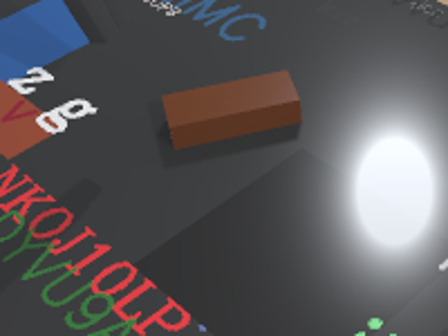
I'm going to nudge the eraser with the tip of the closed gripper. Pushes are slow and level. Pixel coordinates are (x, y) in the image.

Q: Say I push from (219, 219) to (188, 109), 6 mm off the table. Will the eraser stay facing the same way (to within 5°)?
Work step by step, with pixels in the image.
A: In the image, it goes mostly up.
The center of mass is at (232, 109).
The push's line passes left of the center of mass.
Pushing up, left of the center of mass, turns it clockwise.
Answer: No.
